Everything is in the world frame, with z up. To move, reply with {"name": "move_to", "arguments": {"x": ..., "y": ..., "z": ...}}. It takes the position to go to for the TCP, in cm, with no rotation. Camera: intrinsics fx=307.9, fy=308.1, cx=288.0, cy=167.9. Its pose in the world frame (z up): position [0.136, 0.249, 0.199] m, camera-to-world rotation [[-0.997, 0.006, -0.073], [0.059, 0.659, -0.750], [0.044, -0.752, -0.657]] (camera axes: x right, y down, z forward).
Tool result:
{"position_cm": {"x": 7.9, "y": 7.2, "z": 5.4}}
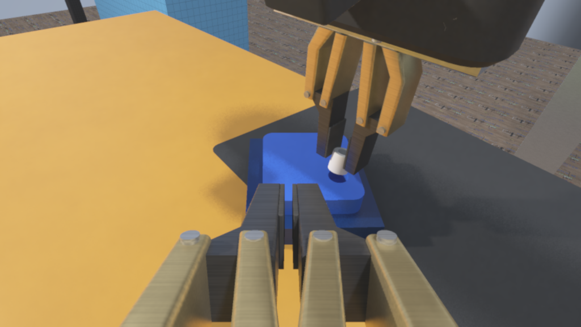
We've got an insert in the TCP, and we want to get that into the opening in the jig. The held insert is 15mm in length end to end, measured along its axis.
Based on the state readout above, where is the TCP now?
{"x": 7.9, "y": 7.2, "z": 5.4}
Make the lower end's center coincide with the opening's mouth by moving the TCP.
{"name": "move_to", "arguments": {"x": 7.7, "y": 7.0, "z": 4.5}}
